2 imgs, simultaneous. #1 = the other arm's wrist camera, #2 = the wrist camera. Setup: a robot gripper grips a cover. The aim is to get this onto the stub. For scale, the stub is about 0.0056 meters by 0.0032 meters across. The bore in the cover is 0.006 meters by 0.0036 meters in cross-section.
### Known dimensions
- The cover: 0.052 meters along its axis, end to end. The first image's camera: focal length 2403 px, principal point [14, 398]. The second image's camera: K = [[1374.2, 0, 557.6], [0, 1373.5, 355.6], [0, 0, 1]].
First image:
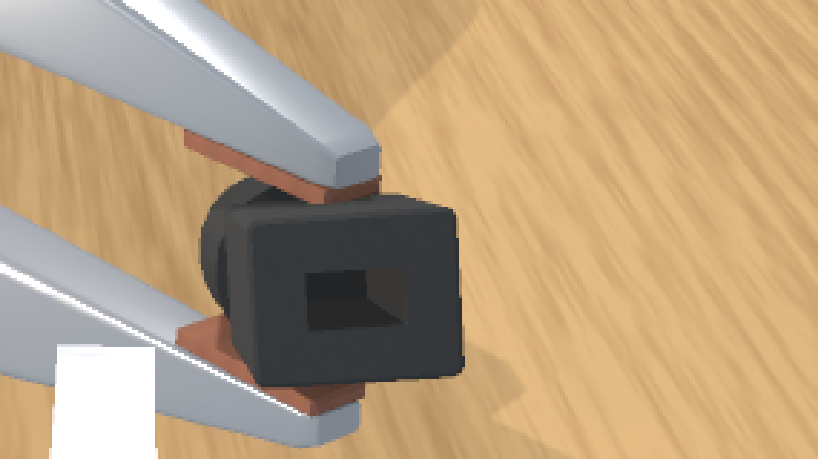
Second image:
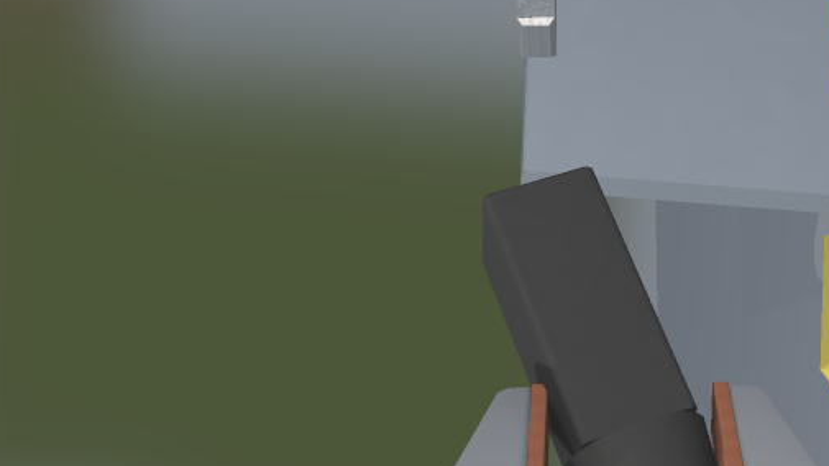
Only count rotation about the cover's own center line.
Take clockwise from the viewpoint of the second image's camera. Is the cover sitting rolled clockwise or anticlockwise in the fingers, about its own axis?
Clockwise
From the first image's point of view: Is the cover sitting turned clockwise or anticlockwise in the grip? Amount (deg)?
5.0° anticlockwise
